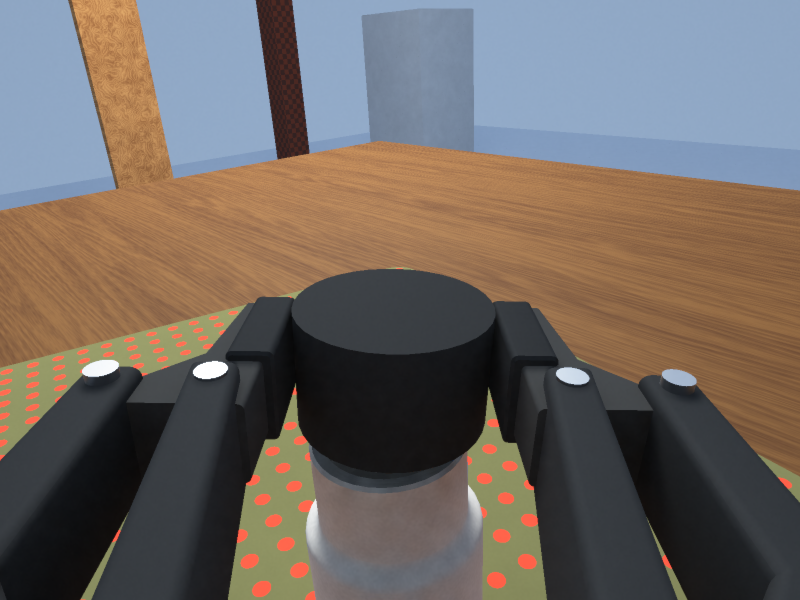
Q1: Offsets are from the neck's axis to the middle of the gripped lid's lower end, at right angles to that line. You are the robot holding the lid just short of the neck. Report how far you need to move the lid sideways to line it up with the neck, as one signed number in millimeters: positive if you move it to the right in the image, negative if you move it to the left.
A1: -1.1 mm
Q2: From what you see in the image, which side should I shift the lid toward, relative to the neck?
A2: The left
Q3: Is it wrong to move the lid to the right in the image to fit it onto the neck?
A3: Yes
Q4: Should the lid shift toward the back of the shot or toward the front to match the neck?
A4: Toward the front
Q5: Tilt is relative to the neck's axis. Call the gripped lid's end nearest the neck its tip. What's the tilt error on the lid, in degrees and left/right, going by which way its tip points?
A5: 4° left
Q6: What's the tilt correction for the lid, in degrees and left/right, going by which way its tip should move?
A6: 4° right
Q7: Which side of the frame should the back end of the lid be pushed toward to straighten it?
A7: Left
